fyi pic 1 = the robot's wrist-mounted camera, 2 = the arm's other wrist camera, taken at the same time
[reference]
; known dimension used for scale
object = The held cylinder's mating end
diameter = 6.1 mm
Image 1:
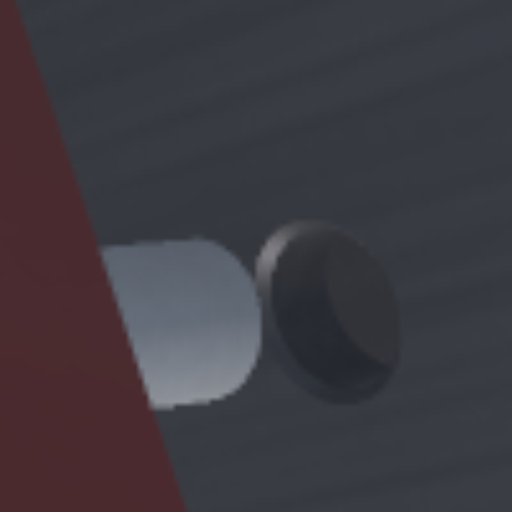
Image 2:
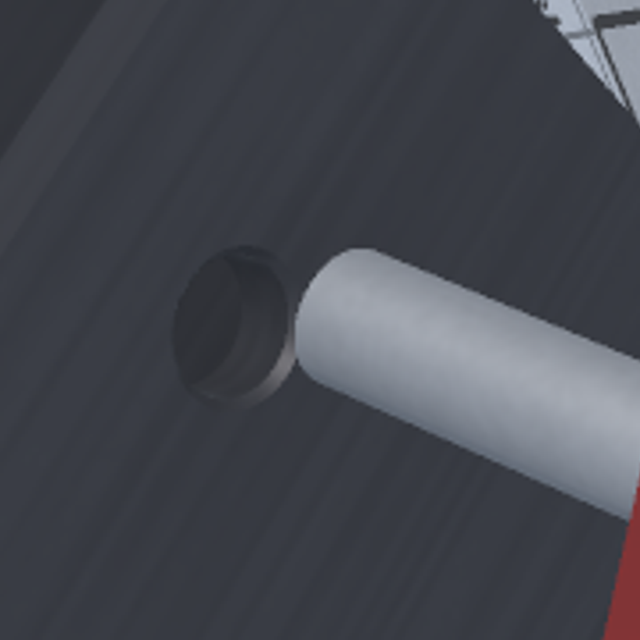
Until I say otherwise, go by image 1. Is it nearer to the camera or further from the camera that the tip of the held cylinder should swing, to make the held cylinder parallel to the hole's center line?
Nearer

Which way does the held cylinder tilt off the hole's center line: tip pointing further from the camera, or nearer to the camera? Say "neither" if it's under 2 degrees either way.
Further

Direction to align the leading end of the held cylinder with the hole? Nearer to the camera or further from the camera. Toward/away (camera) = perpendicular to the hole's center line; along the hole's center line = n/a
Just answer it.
Nearer

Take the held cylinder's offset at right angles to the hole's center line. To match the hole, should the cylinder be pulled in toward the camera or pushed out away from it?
Pulled in

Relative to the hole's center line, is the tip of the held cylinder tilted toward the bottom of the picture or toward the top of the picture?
Down

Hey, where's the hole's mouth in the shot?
(326, 312)

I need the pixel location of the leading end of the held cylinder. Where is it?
(199, 320)

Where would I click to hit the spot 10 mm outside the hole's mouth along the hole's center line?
(137, 383)

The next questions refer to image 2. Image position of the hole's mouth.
(238, 328)

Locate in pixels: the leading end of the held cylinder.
(346, 316)

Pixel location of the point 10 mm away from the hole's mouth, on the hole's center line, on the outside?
(400, 369)

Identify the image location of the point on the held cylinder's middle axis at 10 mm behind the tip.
(523, 392)

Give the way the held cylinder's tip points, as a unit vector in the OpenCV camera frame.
[-0.82, -0.34, 0.47]

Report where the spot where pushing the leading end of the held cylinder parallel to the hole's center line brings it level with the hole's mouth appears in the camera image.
(282, 301)

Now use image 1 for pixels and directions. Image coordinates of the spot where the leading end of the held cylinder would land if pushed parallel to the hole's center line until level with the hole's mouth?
(274, 292)
